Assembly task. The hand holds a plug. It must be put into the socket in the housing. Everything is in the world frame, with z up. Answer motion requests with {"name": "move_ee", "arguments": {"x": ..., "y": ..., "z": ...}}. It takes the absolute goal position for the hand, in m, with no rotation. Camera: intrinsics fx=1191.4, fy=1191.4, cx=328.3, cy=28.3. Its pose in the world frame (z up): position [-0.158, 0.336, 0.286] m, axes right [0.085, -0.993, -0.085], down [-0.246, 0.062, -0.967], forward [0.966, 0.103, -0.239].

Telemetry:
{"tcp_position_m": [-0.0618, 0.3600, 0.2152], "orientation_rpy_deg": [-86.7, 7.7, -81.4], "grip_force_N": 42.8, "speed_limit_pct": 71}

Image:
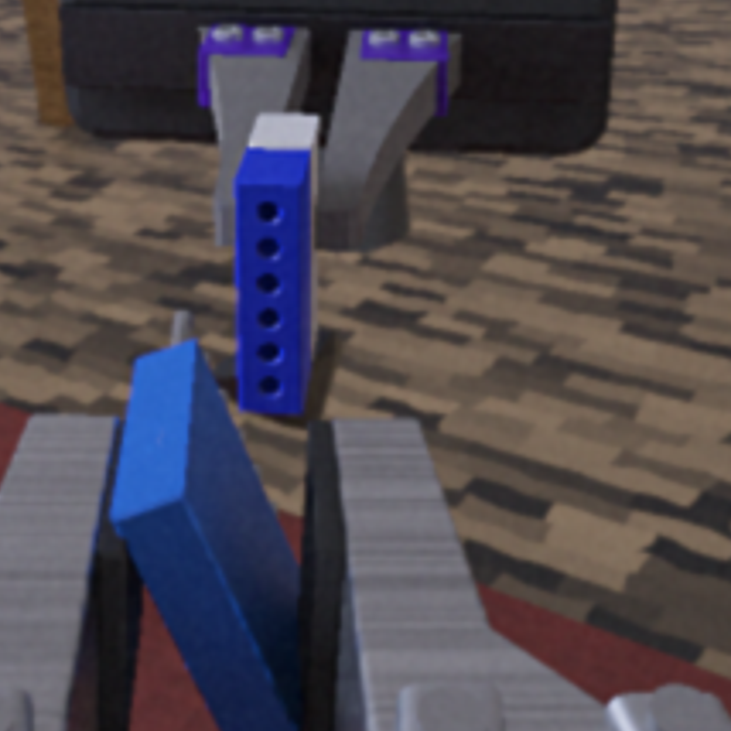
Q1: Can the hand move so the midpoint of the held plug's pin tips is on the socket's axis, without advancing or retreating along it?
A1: {"name": "move_ee", "arguments": {"x": -0.0617, "y": 0.3593, "z": 0.2133}}
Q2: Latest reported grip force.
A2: 42.8 N
